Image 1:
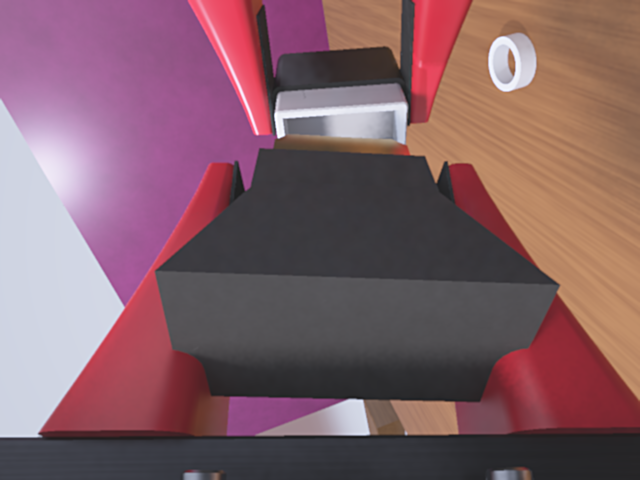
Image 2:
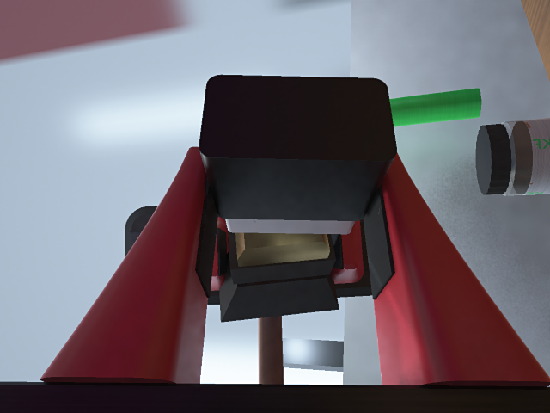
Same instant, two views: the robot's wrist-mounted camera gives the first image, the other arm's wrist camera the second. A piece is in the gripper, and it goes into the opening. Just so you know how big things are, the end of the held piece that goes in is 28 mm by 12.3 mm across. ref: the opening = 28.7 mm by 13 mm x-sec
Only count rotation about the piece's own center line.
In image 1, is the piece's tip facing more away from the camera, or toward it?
away
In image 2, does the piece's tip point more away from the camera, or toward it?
toward
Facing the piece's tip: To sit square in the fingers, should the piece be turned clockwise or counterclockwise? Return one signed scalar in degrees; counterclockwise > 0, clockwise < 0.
-2.7
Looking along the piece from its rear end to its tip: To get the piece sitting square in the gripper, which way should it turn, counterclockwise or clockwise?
counterclockwise
